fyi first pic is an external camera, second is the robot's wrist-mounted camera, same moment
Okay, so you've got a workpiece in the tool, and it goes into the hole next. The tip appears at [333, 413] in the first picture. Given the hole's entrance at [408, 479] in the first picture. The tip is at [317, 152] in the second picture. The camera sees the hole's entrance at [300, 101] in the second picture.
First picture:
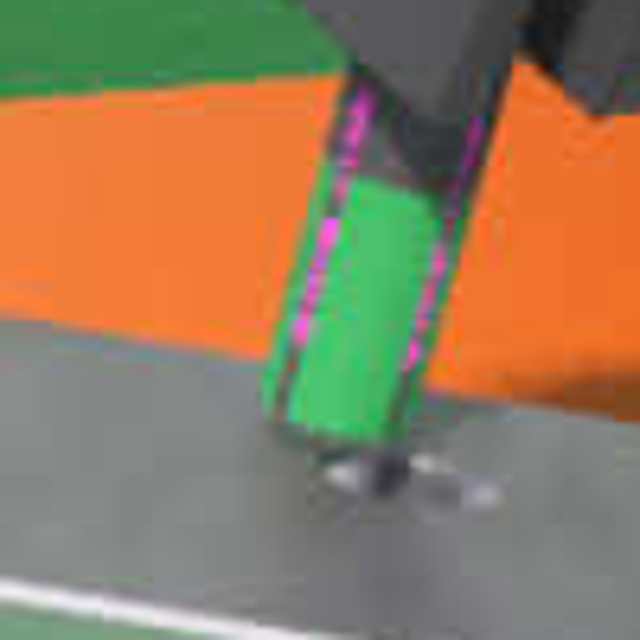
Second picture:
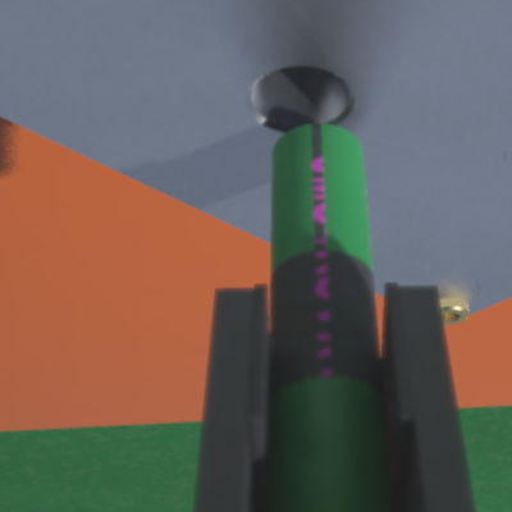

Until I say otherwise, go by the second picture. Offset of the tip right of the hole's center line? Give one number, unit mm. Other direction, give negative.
2

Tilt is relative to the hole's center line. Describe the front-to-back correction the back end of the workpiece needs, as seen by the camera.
Leaning away from the camera

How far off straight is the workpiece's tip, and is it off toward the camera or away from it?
7°, away from the camera

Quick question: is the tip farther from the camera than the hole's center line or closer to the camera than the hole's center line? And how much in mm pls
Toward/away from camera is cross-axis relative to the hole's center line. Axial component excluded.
Farther, 6 mm

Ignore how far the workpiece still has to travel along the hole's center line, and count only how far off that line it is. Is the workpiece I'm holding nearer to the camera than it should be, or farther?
It's farther than it should be.

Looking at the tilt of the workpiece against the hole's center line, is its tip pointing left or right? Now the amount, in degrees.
0°
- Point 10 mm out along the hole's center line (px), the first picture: [437, 333]
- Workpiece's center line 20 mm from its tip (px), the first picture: [412, 132]
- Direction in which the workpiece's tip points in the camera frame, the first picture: [-0.20, 0.88, 0.42]
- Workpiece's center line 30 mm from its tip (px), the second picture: [326, 395]
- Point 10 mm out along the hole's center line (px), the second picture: [301, 175]
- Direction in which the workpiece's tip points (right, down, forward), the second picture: [-0.02, -0.67, 0.74]
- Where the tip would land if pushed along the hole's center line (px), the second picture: [316, 133]
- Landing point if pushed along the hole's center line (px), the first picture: [326, 453]

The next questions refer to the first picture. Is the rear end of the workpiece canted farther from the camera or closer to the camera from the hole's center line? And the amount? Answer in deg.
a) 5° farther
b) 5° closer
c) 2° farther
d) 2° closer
b

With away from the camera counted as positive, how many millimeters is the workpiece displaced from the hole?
3 mm

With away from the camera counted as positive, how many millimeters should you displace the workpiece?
-3 mm
